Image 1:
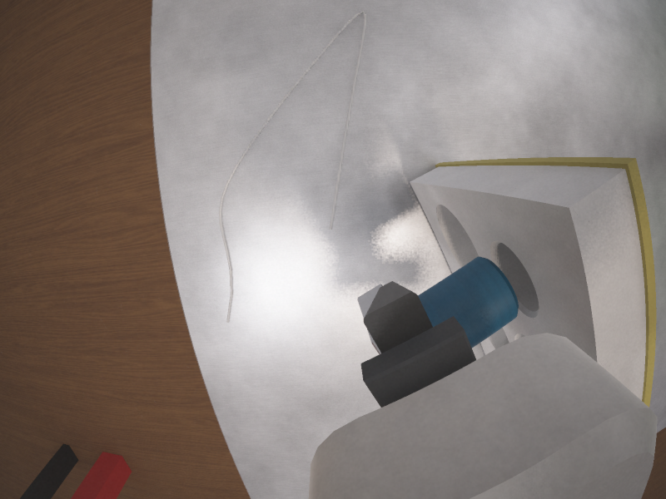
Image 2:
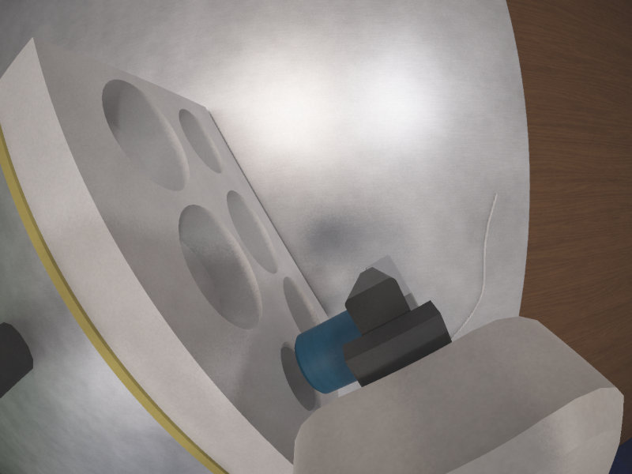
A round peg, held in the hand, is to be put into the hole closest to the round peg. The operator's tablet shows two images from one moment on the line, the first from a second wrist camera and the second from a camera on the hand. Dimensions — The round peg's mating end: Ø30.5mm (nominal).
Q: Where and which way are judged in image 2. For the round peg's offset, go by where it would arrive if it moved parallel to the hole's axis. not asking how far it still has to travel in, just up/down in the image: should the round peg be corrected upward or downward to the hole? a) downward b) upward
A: a
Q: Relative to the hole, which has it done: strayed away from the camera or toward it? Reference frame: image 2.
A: away
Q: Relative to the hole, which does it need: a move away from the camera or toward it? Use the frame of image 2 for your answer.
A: toward
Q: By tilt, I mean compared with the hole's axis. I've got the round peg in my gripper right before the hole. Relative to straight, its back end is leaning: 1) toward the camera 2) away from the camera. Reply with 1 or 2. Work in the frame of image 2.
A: 1
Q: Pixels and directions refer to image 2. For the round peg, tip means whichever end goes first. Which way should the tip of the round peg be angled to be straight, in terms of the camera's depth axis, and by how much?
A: Toward the camera, 4°
